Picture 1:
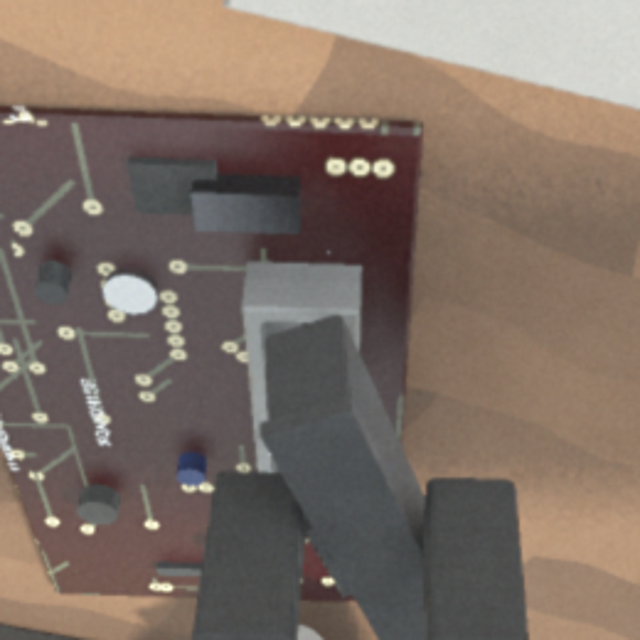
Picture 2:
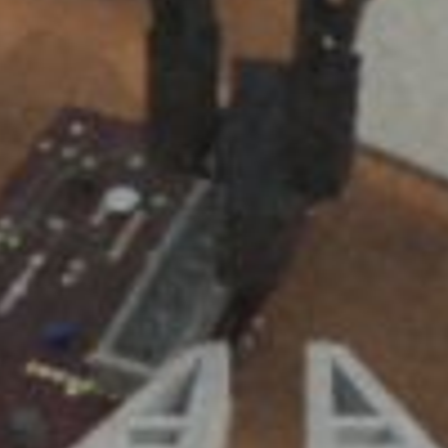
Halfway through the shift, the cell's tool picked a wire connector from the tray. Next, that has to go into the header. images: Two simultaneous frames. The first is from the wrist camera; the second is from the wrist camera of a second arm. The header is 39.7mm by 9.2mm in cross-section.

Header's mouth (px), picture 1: (305, 436)
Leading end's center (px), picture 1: (363, 450)
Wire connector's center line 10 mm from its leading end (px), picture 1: (371, 516)
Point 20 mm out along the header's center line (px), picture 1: (297, 574)
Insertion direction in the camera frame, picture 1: [0.01, -0.83, 0.55]
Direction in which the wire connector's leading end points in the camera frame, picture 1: [-0.10, -0.76, 0.65]
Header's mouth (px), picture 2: (184, 271)
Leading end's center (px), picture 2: (244, 207)
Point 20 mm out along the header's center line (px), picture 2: (177, 180)
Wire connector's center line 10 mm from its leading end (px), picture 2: (252, 157)
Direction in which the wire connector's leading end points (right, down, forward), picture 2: [-0.15, 0.78, 0.60]
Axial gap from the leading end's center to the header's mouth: 8.8 mm
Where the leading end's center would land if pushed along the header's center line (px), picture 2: (245, 245)
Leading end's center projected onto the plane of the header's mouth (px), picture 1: (365, 390)

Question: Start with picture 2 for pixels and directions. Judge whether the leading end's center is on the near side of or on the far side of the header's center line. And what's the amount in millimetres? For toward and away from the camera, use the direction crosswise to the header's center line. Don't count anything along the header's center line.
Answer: 5.1 mm to the far side

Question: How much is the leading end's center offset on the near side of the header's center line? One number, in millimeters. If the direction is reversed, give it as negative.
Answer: -5.1

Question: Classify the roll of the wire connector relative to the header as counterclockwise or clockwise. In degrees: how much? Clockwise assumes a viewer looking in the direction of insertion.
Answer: 20° counterclockwise

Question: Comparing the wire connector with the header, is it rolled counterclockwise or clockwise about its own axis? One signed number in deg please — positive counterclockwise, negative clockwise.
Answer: 20

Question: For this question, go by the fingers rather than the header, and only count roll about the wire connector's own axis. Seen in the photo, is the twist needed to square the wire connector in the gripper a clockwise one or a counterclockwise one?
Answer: It's a clockwise twist.

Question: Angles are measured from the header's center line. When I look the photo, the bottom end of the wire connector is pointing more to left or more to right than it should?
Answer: left

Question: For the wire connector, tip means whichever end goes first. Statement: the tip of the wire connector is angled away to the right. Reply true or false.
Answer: false

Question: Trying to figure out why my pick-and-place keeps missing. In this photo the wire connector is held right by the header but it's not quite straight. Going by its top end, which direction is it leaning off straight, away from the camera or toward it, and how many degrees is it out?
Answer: Away from the camera, 4°
